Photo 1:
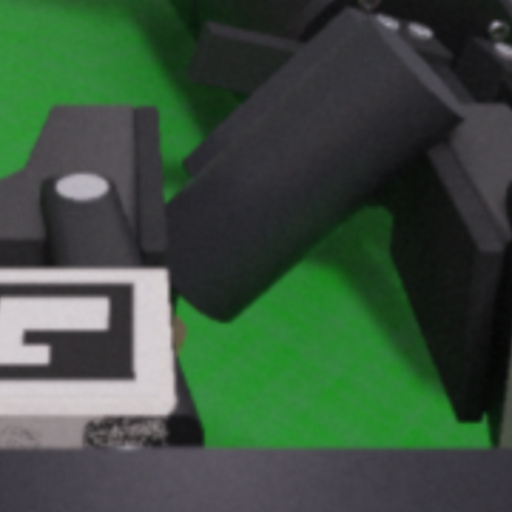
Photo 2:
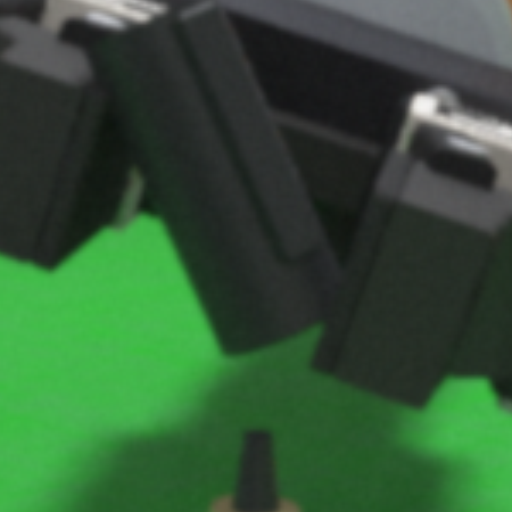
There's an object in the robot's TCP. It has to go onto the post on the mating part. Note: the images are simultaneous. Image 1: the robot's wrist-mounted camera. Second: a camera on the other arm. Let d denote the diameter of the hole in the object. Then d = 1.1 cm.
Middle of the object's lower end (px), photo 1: (188, 271)
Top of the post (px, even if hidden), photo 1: (172, 272)
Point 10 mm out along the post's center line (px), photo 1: (198, 201)
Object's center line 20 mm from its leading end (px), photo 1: (322, 151)
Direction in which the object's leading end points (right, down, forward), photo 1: [-0.69, 0.68, 0.26]
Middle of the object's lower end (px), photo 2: (287, 327)
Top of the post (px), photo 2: (258, 433)
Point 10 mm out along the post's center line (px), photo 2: (261, 331)
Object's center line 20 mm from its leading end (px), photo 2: (204, 145)
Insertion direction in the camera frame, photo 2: [-0.01, 0.97, 0.23]
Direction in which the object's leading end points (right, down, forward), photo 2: [0.42, 0.90, 0.10]
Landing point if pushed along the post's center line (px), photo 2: (284, 400)
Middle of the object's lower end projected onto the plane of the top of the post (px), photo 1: (167, 328)
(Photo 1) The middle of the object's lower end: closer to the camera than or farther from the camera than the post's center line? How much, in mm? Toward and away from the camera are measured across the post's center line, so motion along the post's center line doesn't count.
12 mm closer
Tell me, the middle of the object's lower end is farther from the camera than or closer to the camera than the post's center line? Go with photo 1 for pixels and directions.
Closer
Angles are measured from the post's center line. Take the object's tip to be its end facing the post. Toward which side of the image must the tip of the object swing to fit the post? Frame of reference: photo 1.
Right
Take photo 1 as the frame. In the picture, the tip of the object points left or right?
left
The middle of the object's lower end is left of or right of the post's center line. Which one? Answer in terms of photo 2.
Right
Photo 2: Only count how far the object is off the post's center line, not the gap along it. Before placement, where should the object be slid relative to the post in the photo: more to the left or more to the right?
It should be slid more to the left.
